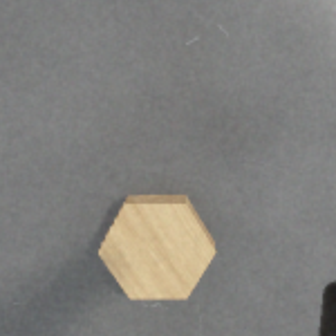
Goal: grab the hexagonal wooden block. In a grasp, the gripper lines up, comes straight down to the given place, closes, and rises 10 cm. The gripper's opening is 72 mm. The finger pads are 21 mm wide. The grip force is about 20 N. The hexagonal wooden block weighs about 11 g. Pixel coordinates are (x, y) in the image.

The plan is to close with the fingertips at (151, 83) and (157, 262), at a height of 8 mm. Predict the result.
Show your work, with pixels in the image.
Way in: a finger hits the hexagonal wooden block at (131, 269).
Answer: A finger hits the hexagonal wooden block on the way in.
